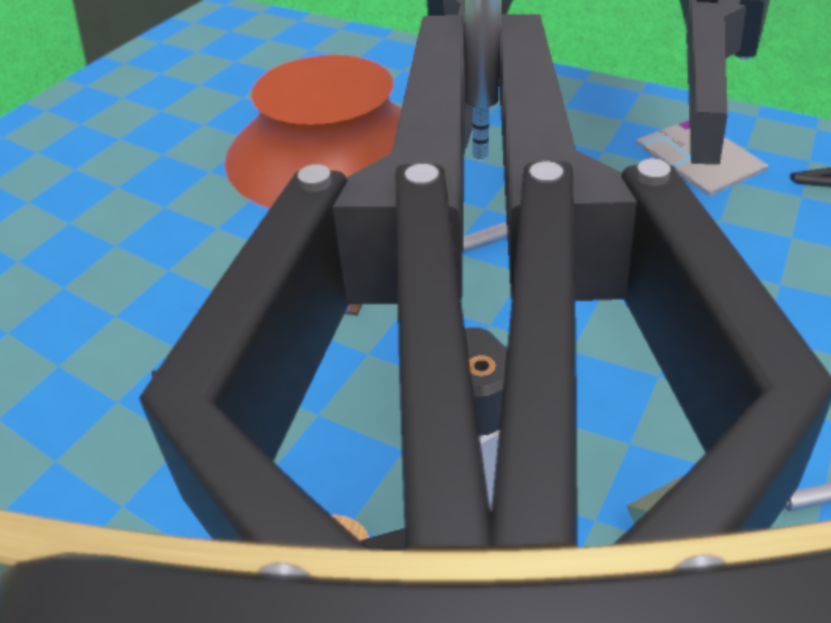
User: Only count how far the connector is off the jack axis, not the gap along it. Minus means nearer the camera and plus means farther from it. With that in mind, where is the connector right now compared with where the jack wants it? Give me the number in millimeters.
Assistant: -7.2 mm
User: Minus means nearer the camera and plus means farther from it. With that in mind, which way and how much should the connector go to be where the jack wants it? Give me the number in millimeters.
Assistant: +7.2 mm
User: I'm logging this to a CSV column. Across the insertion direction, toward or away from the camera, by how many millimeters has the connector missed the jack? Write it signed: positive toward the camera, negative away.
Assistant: 7.2
